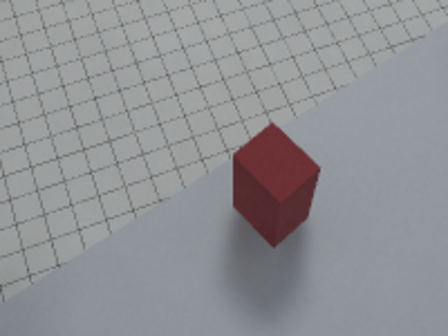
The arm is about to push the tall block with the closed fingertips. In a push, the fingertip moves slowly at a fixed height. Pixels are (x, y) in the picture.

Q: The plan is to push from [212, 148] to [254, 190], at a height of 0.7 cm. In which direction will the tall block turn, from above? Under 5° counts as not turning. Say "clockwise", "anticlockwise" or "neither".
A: neither
